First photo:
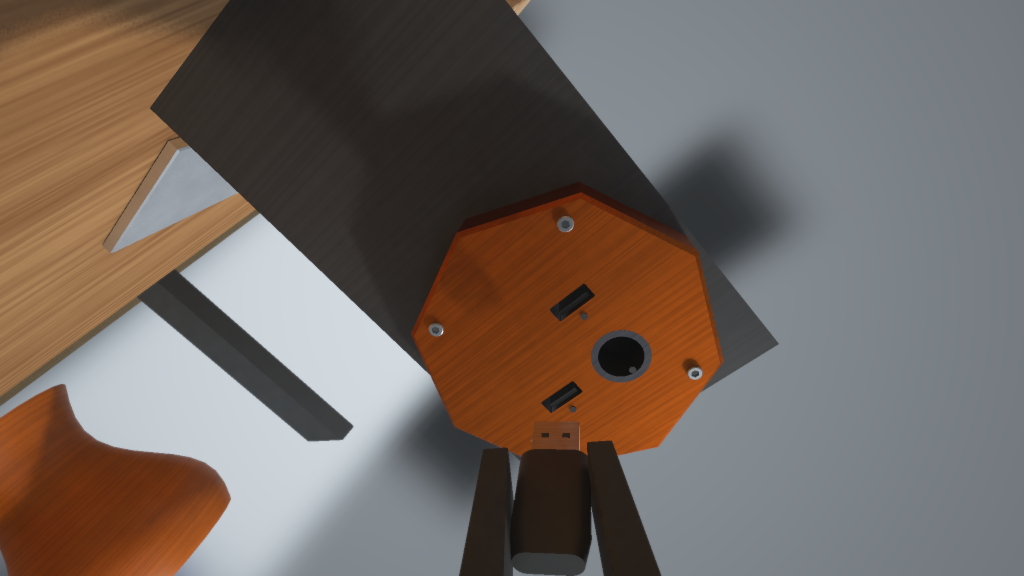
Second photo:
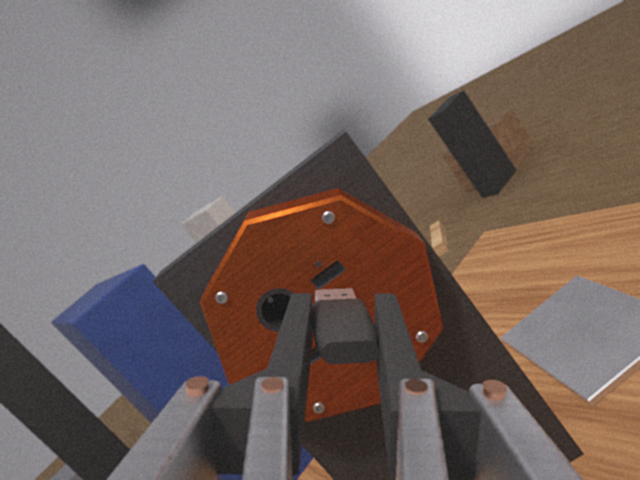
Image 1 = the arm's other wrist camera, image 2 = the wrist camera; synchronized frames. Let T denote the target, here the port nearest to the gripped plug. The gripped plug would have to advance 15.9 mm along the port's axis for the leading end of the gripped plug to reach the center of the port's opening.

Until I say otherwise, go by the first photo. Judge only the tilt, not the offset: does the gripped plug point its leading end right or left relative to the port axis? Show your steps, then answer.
Leading end at (557, 427)
30 mm back along its center line: (551, 519)
If it were straight, that would be at (556, 517)
The difference has a component of 5.5 px left
At about 4.72 px/mm, that's 5.5 / 4.72 = 1.2 mm
Its back end leans asin(1.2 / 30) = 2° that way, so its leading end points right
Answer: right

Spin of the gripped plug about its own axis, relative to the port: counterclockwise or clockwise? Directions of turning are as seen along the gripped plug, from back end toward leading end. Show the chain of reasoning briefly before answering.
Across its leading end, its midline runs from (534, 427) to (579, 427)
Matched to the port, that would run from (540, 438) to (574, 416)
So it's rolled about 37° clockwise
Answer: clockwise

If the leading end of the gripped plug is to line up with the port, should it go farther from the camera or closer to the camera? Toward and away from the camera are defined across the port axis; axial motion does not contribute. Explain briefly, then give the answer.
The first photo: leading end at (557, 427), port at (561, 397)
The second photo: leading end at (334, 295), port at (327, 275)
Let g be the gap along the axis, d the offset away from the first photo's camera, and s the offset to the right in the first photo
s ≈ -1.3 mm
In the first photo it looks 7.9 mm out along the axis: 0.57 g + 0.82 d + 0.01 s = 7.9
In the second photo it looks 6.8 mm out along the axis: 0.34 g - 0.92 d - 0.17 s = 6.8
Solving: g = 15.8 mm, d = -1.3 mm
Answer: farther
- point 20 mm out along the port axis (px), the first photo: (562, 441)
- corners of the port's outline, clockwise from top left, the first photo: (540, 402), (572, 380), (583, 391), (551, 413)
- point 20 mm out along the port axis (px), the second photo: (330, 296)
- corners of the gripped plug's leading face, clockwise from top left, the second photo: (315, 289), (352, 288), (352, 301), (315, 302)
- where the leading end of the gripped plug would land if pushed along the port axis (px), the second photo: (331, 278)
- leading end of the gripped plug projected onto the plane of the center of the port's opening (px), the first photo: (557, 393)

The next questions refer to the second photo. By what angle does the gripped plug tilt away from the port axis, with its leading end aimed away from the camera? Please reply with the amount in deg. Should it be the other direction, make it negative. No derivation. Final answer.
+1

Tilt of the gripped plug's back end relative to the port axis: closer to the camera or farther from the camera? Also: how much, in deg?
closer, 1°
